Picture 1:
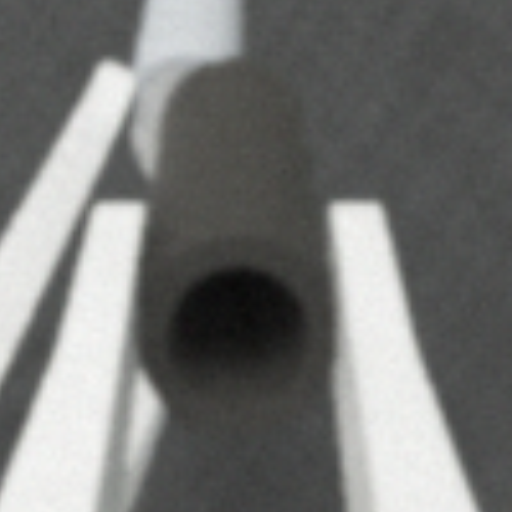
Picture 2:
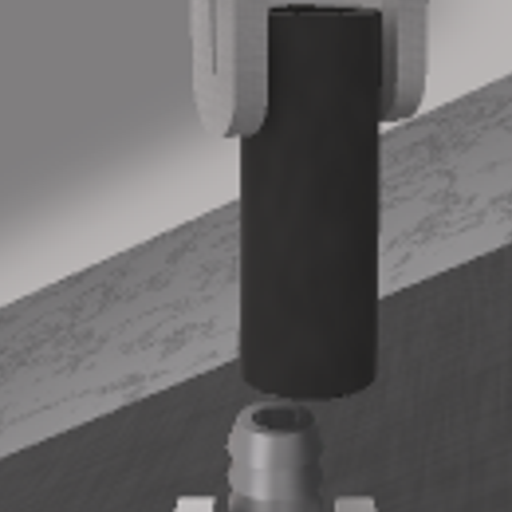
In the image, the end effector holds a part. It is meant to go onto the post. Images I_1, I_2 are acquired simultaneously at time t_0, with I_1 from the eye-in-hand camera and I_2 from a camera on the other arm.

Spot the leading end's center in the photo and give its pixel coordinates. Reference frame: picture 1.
(232, 130)
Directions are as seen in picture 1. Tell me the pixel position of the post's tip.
(179, 151)
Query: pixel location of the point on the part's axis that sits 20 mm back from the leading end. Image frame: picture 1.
(234, 201)
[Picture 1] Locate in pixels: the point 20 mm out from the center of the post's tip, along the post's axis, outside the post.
(171, 226)
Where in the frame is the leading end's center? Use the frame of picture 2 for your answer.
(308, 372)
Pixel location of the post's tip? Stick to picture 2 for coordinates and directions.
(275, 417)
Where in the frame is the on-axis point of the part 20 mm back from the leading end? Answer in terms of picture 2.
(309, 223)
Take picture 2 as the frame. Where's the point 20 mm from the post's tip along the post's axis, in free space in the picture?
(275, 263)
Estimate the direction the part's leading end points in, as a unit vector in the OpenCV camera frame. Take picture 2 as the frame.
[-0.01, 1.00, 0.06]
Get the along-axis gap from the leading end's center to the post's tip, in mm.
3.2
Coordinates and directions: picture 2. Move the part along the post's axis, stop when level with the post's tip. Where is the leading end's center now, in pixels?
(308, 395)
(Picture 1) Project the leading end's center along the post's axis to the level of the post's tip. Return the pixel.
(233, 120)
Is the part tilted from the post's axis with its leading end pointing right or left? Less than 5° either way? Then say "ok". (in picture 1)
ok
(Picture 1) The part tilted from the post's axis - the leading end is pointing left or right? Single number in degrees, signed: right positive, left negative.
-0.9
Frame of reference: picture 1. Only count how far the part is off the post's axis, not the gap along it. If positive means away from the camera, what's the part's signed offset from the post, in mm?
-4.3 mm
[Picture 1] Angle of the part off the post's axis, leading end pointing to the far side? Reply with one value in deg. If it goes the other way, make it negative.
1.2
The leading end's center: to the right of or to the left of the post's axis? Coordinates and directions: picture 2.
right
